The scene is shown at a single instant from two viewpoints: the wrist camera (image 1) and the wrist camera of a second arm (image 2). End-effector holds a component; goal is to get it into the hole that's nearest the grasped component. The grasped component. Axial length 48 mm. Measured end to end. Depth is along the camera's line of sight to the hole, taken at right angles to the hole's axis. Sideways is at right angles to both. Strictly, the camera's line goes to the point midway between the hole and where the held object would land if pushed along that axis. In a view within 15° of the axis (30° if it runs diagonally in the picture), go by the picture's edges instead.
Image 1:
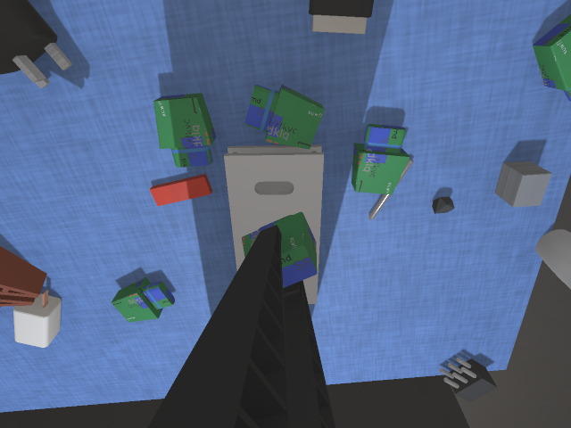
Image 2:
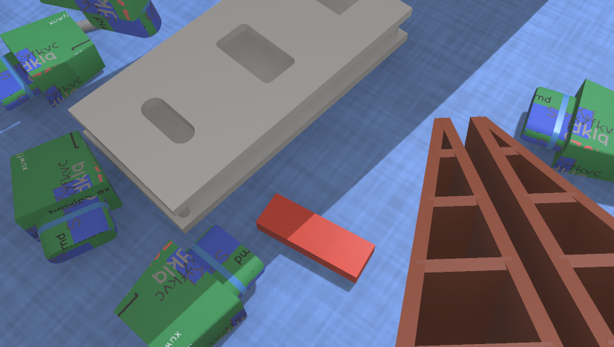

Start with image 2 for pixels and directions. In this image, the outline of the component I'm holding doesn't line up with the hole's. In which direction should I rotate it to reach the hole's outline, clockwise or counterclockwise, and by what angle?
Clockwise, 23°.
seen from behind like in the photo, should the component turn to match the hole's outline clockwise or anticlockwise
clockwise
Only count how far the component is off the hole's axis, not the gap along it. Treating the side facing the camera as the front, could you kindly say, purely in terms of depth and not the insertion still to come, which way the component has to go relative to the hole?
Toward the front
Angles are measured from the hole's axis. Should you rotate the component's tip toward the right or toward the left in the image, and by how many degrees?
Toward the left, 8°
